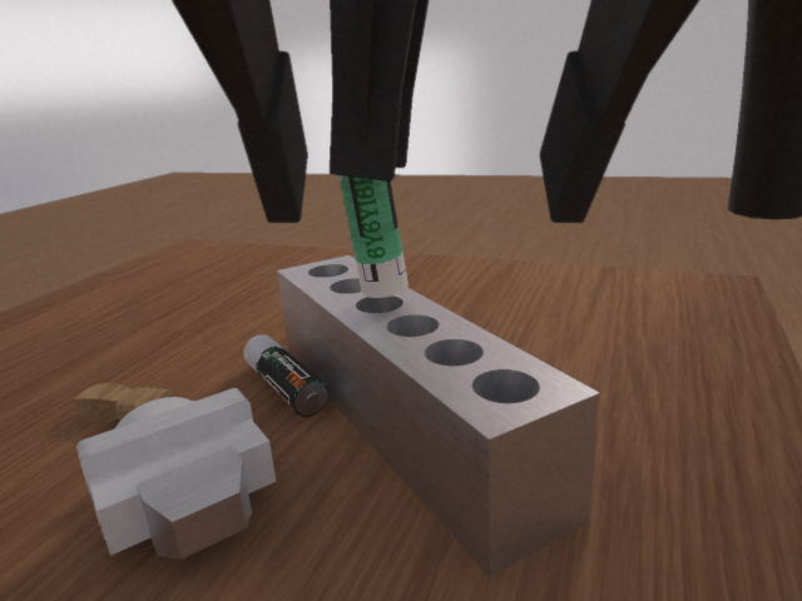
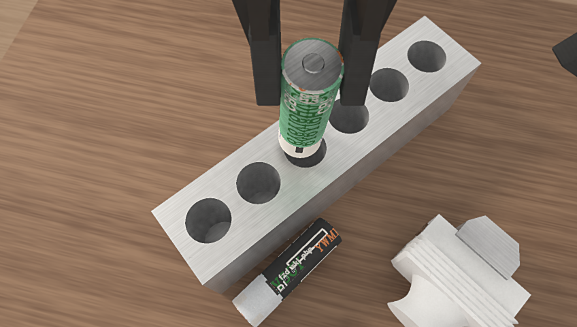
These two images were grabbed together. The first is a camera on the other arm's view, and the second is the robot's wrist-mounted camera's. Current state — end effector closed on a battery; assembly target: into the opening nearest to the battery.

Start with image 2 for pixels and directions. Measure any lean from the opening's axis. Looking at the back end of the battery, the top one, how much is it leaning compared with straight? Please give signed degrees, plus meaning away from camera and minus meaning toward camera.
-5°
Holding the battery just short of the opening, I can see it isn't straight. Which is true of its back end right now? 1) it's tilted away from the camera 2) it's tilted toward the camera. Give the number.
2
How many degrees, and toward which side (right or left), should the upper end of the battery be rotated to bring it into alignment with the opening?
3° to the left
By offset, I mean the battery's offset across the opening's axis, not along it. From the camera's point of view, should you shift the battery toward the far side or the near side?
The near side
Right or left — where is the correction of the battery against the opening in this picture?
Right
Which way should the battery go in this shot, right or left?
It should go right.
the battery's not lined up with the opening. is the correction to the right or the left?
to the right
